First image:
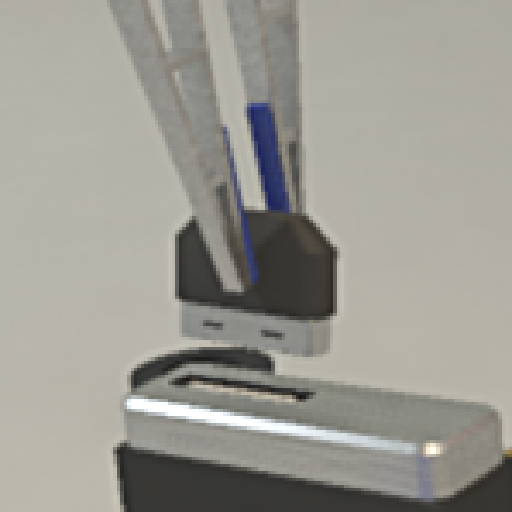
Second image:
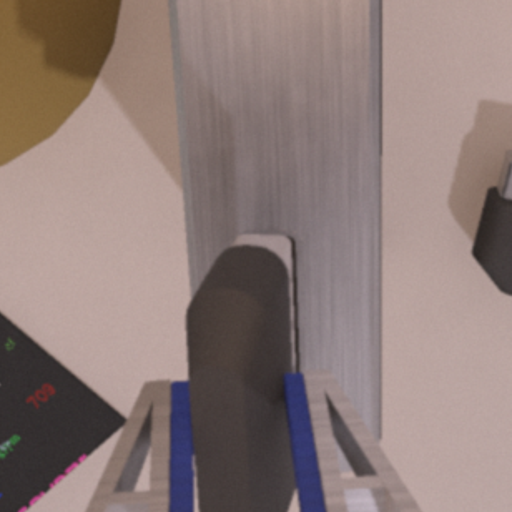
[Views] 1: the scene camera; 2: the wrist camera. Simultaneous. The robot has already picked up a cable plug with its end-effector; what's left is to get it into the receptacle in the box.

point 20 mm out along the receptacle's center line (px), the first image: (230,291)
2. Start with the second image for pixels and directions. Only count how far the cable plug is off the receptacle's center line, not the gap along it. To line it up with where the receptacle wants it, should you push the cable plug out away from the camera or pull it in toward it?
Push out
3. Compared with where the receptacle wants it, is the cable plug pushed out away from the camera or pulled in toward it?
Pulled in
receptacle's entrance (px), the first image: (240,388)
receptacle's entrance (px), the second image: (272,346)
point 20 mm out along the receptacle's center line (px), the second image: (264,425)
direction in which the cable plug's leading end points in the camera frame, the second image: [0.26, -0.43, 0.86]
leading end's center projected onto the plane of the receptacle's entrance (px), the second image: (272,317)
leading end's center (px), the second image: (268,352)
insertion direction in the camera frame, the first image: [0.11, 0.95, 0.28]
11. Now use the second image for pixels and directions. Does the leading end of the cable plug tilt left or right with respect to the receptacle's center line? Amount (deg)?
8° right
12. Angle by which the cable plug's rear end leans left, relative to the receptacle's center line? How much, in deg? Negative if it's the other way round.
8
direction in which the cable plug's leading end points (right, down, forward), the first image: [0.00, 0.98, 0.19]
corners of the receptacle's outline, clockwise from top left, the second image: (240,236), (295,235), (302,447), (252,447)
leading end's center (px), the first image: (253,343)
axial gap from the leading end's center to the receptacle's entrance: 9.8 mm
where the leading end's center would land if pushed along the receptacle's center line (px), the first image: (258,391)
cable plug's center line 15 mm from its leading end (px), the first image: (254,268)
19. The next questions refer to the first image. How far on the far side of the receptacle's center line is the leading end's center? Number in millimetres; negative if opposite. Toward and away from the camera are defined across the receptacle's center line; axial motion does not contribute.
-3.0
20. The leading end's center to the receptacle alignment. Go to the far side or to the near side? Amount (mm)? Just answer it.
3.0 mm to the far side
